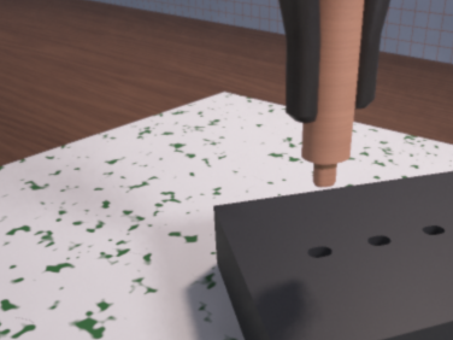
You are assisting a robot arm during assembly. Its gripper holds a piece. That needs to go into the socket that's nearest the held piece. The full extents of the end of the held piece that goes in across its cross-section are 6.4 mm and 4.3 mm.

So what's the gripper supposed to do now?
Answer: It's lined up and straight, so push it straight in.
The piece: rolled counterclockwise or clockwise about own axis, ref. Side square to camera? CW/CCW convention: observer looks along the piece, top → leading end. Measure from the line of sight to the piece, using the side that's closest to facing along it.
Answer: counterclockwise
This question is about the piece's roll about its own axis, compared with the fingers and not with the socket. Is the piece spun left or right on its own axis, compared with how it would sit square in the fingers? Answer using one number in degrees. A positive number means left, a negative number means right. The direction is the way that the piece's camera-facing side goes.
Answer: 21
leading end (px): (324, 184)
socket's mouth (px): (319, 251)
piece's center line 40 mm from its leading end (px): (333, 27)
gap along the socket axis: 22.0 mm
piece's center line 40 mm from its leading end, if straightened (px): (333, 27)
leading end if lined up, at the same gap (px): (323, 183)
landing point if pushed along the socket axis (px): (320, 252)
